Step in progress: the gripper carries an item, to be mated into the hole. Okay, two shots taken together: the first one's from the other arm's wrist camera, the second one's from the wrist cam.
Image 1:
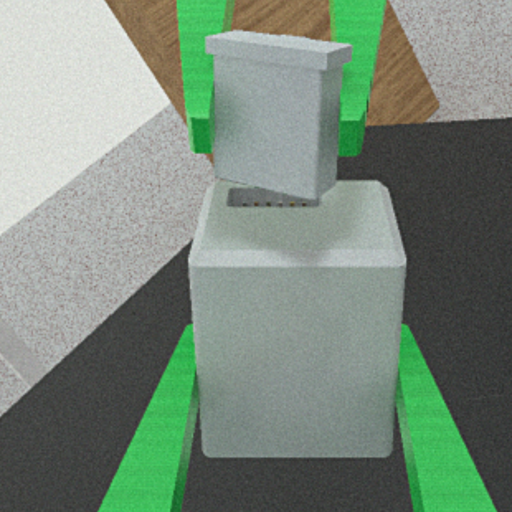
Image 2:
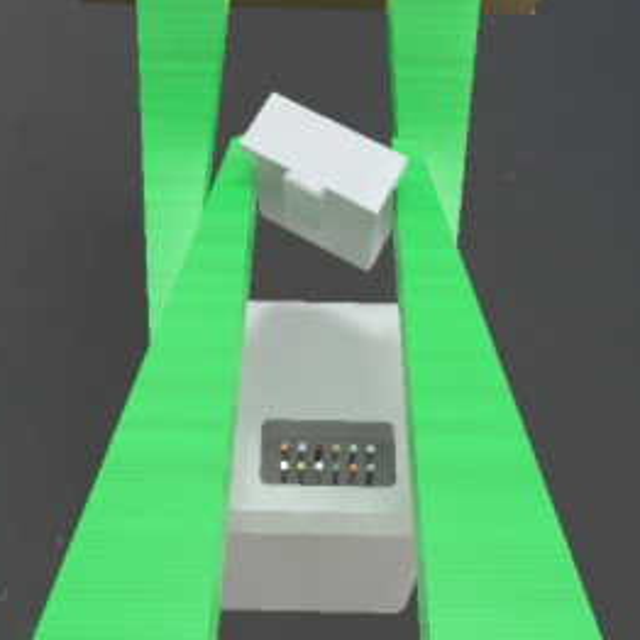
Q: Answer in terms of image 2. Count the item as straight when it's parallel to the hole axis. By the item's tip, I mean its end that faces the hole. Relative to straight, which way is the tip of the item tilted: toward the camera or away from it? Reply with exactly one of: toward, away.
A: away
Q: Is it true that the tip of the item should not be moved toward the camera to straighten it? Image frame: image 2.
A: No
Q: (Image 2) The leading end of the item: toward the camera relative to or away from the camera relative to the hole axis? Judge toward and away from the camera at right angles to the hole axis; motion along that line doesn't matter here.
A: away
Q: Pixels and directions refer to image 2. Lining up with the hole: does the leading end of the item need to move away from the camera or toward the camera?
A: toward
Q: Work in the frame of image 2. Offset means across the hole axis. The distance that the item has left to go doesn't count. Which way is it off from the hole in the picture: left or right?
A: Left
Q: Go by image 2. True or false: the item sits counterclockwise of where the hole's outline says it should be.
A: False.
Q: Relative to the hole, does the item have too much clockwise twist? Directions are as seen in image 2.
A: Yes.
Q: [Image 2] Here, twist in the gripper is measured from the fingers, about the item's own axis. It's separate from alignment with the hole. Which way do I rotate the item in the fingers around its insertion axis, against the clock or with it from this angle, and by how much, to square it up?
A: Against the clock, 28°
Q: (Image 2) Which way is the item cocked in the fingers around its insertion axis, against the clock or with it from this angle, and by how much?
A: With the clock, 28°
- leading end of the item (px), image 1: [274, 182]
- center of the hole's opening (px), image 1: [274, 196]
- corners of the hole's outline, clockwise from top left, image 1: [229, 187], [320, 187], [321, 206], [225, 206]
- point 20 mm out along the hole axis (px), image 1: [272, 81]
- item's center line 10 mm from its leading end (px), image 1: [276, 107]
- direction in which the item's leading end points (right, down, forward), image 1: [-0.04, 0.94, 0.33]
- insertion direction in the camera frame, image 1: [0.00, 0.91, 0.42]
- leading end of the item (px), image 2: [325, 220]
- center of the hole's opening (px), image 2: [327, 452]
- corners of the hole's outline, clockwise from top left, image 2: [261, 418], [394, 421], [396, 487], [258, 484]
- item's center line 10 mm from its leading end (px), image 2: [324, 184]
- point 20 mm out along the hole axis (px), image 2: [333, 385]
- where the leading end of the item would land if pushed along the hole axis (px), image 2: [322, 271]
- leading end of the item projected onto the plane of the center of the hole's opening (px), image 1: [275, 269]
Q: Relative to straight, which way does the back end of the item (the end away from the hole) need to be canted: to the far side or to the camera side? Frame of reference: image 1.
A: Camera side
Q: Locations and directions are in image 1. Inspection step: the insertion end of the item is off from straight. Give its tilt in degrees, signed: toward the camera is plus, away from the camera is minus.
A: 5°
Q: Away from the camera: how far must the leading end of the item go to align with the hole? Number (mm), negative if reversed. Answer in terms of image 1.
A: 21.7
